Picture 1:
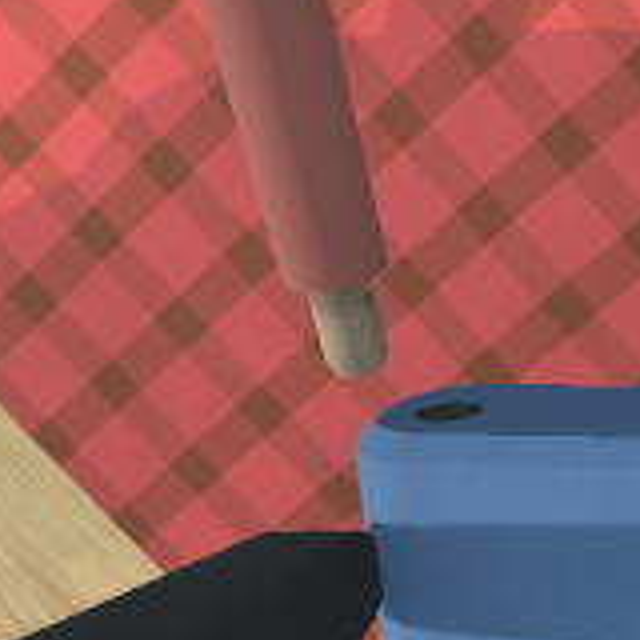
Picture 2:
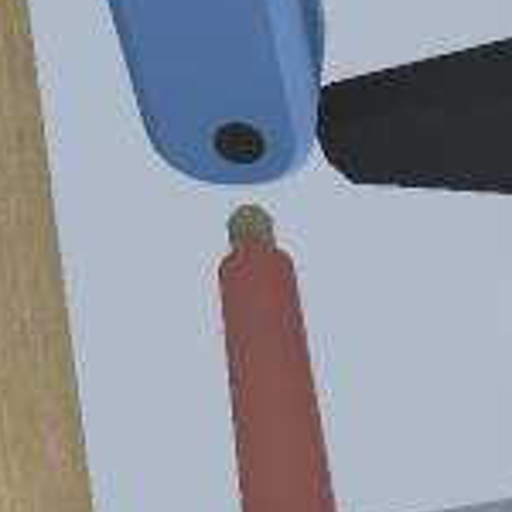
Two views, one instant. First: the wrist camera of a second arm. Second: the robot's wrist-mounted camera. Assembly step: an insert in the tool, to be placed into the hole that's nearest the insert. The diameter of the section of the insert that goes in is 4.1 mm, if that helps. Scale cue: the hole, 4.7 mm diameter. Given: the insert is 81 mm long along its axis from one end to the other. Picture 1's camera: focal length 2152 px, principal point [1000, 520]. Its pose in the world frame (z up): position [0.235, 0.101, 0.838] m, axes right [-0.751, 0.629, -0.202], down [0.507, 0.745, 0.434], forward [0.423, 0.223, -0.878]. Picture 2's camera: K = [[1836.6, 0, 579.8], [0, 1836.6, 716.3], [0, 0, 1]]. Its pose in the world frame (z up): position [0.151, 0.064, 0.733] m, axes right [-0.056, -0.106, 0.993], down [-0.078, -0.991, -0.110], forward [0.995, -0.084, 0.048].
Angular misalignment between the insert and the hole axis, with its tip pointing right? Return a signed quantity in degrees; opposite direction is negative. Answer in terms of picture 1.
6
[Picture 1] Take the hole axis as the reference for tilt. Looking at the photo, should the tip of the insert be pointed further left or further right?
It should be pointed further left.
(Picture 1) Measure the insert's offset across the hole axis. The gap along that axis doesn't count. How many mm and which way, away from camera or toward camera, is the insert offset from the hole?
2.7 mm away from the camera.
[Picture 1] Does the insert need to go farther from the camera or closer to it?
Closer to the camera, by 2.7 mm.
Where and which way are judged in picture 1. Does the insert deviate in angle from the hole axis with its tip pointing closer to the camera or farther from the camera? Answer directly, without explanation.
farther
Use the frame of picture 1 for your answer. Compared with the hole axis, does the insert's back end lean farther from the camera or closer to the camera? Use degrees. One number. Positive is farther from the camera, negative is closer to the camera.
-9
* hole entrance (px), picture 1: [448, 411]
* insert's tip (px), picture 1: [360, 367]
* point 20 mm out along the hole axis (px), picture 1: [409, 110]
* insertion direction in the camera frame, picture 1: [0.04, 0.95, 0.32]
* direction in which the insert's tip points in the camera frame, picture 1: [0.09, 0.87, 0.49]
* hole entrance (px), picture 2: [239, 143]
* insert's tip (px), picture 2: [249, 217]
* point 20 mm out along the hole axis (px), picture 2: [216, 309]
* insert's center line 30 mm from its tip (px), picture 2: [284, 473]
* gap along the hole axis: 3.0 mm
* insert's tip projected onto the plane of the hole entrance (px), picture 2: [252, 194]
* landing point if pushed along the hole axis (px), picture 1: [366, 410]
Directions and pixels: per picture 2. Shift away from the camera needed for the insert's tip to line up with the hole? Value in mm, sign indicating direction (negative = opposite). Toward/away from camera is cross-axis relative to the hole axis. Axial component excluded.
-5.6
